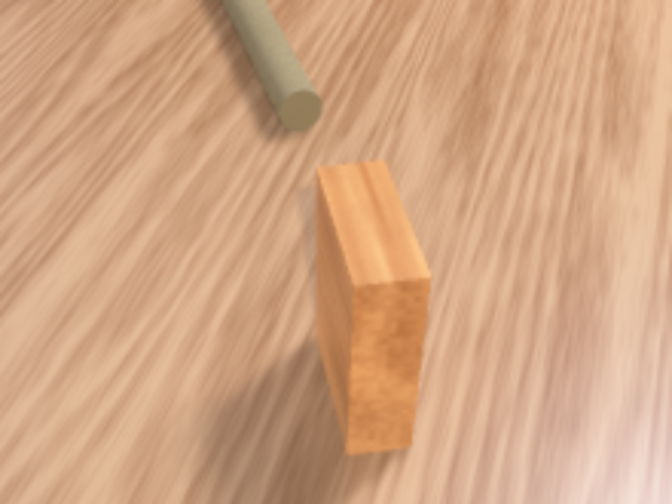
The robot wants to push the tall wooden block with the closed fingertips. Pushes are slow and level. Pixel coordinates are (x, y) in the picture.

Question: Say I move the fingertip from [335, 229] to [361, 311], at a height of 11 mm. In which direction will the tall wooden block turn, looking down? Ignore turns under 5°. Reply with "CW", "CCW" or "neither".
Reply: neither
